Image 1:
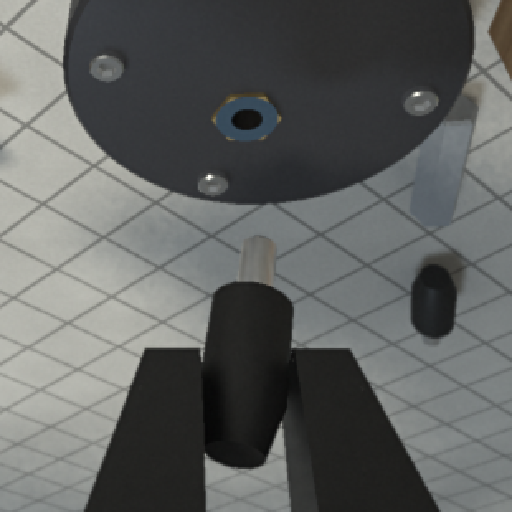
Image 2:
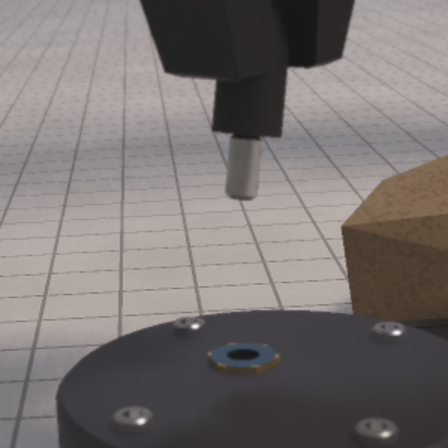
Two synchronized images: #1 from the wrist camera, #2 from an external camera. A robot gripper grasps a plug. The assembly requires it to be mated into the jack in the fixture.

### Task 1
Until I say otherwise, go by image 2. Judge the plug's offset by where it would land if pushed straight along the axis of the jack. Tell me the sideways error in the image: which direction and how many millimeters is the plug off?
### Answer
Right, 1 mm
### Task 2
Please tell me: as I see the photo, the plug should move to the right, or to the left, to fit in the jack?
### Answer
To the left
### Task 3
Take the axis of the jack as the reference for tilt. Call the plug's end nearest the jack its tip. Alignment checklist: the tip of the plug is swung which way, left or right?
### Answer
left
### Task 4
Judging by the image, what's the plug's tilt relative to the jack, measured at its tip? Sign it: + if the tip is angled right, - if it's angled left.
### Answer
-7°
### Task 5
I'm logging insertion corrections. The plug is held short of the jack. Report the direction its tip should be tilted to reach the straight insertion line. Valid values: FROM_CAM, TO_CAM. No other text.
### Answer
FROM_CAM
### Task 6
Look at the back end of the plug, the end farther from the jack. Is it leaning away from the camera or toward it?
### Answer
Away
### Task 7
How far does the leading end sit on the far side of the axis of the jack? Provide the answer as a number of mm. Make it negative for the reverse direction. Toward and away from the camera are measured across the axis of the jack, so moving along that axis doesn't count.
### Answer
-1
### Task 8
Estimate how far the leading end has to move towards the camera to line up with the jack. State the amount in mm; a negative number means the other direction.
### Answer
-1
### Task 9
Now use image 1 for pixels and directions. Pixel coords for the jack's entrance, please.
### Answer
(246, 119)
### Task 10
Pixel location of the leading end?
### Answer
(260, 243)
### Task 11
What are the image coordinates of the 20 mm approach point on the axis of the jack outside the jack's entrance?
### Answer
(256, 207)
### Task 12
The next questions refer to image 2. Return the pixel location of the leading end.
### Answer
(240, 199)
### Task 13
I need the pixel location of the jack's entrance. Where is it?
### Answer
(243, 354)
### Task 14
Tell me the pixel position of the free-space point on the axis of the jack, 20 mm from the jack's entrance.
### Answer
(238, 242)
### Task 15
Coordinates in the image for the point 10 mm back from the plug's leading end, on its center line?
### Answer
(245, 139)
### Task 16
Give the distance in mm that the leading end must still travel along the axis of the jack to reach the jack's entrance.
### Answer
28 mm
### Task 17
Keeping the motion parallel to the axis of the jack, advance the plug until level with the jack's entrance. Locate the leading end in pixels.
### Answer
(247, 355)
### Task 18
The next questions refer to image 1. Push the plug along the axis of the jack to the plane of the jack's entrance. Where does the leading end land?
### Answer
(246, 116)
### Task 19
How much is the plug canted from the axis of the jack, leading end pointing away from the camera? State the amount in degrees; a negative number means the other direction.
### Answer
2
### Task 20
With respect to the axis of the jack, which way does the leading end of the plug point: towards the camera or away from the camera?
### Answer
away
